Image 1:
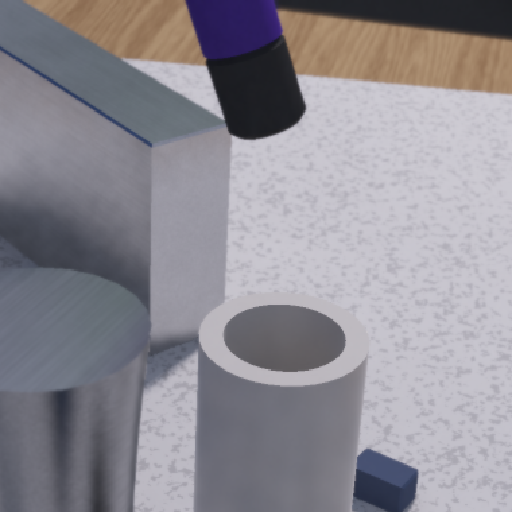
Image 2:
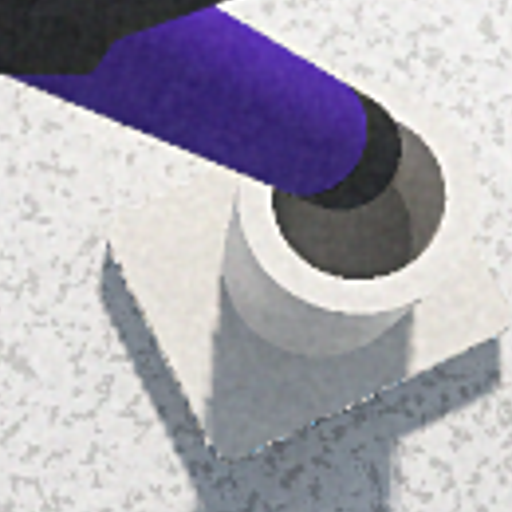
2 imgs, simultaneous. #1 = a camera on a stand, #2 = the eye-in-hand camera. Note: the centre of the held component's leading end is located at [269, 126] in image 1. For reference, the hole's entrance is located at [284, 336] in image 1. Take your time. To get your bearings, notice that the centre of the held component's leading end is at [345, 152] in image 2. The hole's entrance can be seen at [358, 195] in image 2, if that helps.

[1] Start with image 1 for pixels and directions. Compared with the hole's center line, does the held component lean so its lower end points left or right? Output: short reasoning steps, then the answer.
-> Lower end at [269, 126]
10 mm back along its center line: [247, 57]
If it were straight, that would be at [273, 56]
The difference has a component of 26.3 px left
At about 7.56 px/mm, that's 26.3 / 7.56 = 3.5 mm
Its top leans asin(3.5 / 10) = 20° that way, so its lower end points right
=> right
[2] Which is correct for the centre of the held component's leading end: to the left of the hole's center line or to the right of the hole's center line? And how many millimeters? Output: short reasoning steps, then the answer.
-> Lower end at [269, 126], hole at [284, 336]
Gap along the axis ≈ 33.8 mm
Pushed straight in, it lands at [257, 334]
Its miss has a component of 27.6 px left
Scale that way ≈ 6.73 px/mm
Offset = 27.6 / 6.73 = 4.1 mm
=> 4.1 mm left
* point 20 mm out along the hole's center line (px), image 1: [293, 218]
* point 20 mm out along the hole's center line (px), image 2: [375, 166]
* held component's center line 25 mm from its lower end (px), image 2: [256, 108]
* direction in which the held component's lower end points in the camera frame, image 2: [0.50, 0.12, 0.86]
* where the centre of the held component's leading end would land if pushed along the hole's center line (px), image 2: [320, 203]
